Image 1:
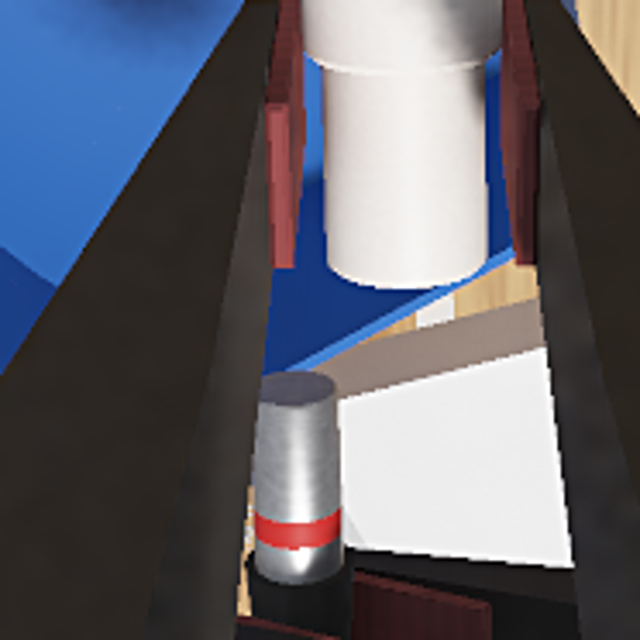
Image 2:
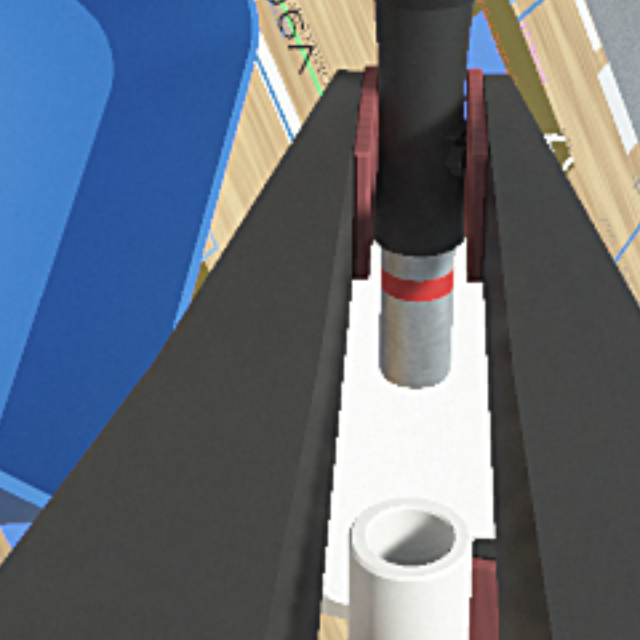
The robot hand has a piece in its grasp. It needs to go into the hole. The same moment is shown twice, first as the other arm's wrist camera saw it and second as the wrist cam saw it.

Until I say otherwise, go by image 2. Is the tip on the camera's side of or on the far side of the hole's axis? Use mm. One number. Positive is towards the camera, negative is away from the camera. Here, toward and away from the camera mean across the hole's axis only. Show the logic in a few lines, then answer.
Image 2: tip at [414, 369], hole at [410, 535]
Image 1: tip at [293, 387], hole at [406, 261]
Let g be the gap along the axis, d the offset away from image 2's camera, and s the offset to the right in image 2
s ≈ 0.0 mm
In image 2 it looks 18.0 mm out along the axis: 0.76 g + 0.64 d = 18.0
In image 1 it looks 11.2 mm out along the axis: 0.94 g - 0.15 d + 0.31 s = 11.2
Solving: g = 13.8 mm, d = 11.7 mm
Answer: -11.7
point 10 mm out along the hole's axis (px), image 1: [409, 369]
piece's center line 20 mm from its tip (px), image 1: [300, 587]
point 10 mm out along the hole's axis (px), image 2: [412, 460]
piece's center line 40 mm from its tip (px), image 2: [423, 37]
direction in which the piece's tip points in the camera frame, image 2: [-0.02, 0.91, 0.40]
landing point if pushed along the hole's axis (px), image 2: [412, 468]
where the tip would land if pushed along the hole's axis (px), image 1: [287, 243]
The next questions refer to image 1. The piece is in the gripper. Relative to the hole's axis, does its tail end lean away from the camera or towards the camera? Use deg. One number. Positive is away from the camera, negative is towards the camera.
0
